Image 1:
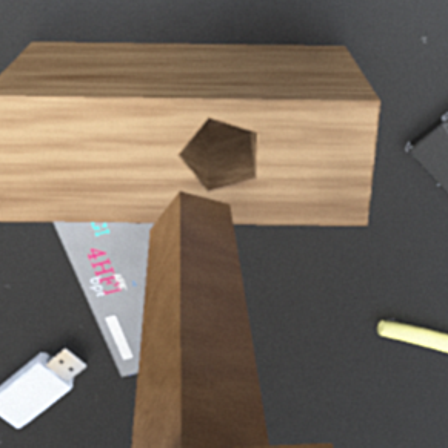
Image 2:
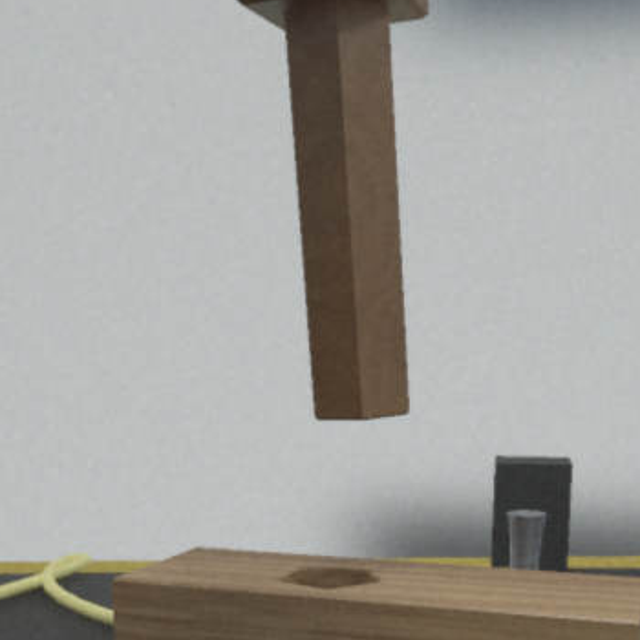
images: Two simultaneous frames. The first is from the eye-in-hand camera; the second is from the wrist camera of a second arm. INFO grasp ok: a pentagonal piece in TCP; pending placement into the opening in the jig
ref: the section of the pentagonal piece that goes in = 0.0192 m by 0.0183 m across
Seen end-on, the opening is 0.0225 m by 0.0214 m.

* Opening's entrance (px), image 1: (221, 155)
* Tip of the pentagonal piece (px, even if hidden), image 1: (194, 227)
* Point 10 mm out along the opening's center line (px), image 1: (221, 172)
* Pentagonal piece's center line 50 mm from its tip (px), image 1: (201, 388)
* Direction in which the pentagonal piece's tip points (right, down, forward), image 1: [-0.06, -0.29, 0.95]
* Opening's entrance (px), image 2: (329, 576)
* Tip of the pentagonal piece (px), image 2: (362, 416)
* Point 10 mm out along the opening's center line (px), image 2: (329, 530)
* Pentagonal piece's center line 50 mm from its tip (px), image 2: (345, 152)
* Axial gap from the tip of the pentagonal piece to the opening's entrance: 33.5 mm
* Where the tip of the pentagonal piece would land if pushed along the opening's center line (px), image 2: (361, 577)
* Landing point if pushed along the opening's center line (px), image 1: (198, 161)
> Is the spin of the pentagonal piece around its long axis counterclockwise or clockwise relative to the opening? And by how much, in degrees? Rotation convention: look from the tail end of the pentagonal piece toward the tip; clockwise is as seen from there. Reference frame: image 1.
Counterclockwise, 1 degree
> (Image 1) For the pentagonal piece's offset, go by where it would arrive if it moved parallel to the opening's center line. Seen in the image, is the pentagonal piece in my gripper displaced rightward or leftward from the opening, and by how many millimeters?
Leftward, 6.4 mm
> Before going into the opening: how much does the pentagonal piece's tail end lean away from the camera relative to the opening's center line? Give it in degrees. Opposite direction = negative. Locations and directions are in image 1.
-3
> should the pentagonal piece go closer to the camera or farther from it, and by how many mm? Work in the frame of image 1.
closer to the camera, 1.8 mm
